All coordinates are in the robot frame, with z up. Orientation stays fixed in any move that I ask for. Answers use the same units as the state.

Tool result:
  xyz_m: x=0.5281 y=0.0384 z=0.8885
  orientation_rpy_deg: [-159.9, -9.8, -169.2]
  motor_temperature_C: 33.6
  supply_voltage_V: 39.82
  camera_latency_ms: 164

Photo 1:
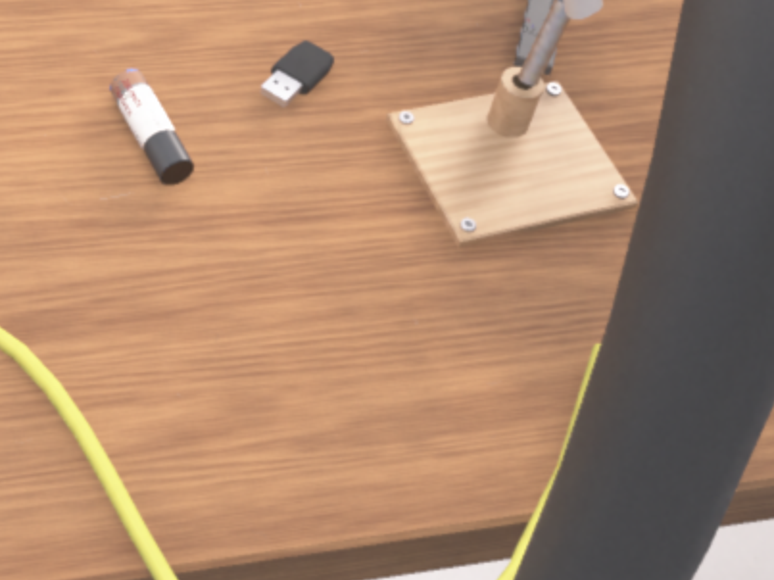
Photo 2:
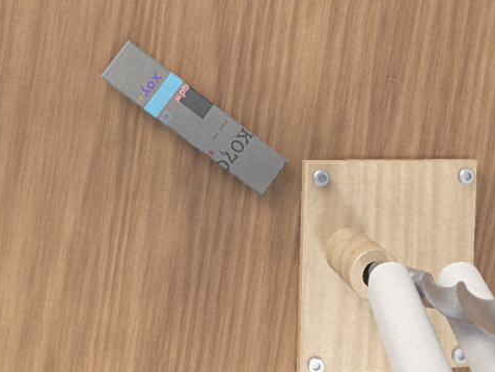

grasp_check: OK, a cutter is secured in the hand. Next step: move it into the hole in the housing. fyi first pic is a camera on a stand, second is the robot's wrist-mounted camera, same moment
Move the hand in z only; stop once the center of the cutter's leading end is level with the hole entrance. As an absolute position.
x=0.5281 y=0.0384 z=0.8873
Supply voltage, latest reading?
39.82 V
